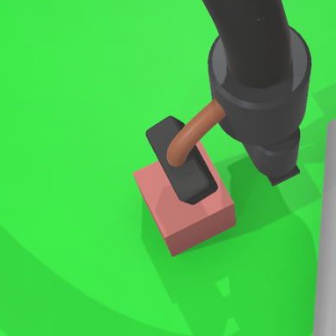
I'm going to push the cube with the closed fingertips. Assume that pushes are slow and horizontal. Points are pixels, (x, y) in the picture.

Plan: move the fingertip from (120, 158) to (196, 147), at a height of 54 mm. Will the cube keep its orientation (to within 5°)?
No
